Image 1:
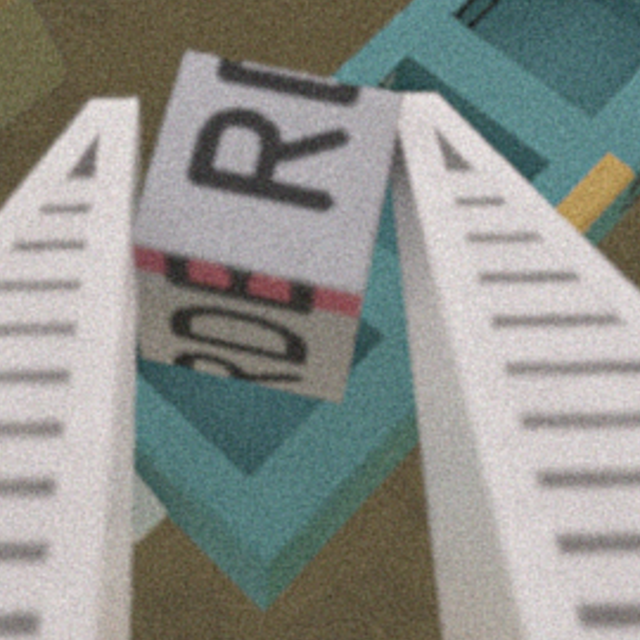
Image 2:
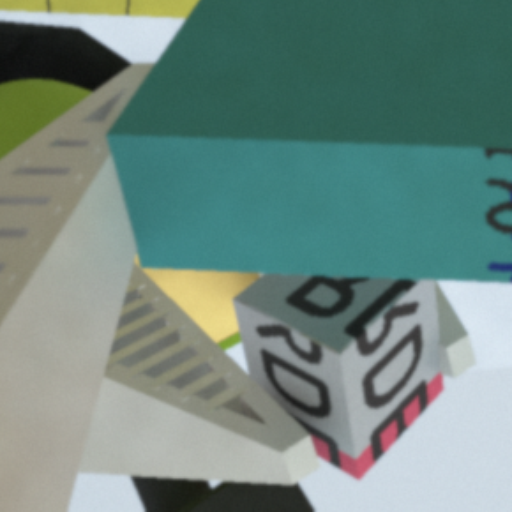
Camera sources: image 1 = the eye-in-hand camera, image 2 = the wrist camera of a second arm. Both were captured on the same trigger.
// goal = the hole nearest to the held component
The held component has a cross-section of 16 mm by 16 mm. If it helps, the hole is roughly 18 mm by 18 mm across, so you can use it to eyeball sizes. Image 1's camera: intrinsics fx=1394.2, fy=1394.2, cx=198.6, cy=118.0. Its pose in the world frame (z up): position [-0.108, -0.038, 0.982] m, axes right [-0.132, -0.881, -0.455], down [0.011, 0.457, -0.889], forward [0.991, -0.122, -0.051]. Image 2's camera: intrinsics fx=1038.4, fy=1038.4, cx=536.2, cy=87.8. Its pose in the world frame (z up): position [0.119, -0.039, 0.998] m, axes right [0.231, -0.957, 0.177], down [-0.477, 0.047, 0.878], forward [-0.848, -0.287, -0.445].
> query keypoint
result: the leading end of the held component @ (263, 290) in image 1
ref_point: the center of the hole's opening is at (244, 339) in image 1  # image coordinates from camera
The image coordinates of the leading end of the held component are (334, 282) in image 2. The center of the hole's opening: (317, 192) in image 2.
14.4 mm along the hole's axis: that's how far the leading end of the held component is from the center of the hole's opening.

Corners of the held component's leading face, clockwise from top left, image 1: (192, 186), (378, 225), (341, 404), (142, 358)
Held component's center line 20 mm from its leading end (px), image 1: (269, 167)
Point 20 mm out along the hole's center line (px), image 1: (247, 246)
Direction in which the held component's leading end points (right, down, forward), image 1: [0.02, 0.53, 0.85]
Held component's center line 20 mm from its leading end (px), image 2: (352, 404)
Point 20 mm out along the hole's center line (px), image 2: (335, 330)
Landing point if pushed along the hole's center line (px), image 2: (321, 181)
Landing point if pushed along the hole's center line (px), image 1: (259, 353)
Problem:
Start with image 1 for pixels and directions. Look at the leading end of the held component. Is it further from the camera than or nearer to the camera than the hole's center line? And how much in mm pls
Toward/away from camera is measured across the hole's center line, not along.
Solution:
Nearer, 1.3 mm
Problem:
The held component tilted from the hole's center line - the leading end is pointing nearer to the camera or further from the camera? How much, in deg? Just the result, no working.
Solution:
Nearer, 2°
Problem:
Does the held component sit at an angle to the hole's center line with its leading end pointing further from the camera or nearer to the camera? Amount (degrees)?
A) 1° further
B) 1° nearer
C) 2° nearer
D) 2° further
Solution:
C
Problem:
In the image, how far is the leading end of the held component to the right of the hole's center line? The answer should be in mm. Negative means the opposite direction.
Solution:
1.4
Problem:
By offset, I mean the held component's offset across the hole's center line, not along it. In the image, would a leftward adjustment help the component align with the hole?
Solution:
Yes
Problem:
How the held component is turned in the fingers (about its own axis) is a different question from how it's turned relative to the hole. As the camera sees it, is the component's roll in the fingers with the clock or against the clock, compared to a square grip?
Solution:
with the clock
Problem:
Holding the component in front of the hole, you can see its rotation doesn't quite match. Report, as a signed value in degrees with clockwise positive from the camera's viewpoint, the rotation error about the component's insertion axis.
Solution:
-30 degrees
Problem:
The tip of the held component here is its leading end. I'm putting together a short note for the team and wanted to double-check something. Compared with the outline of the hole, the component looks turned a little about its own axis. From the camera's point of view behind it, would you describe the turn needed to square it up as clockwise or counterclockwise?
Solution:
Clockwise
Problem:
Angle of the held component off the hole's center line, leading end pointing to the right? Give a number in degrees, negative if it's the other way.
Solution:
0
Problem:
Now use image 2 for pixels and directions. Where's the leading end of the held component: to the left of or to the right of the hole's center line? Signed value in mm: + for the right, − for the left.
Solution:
0.6
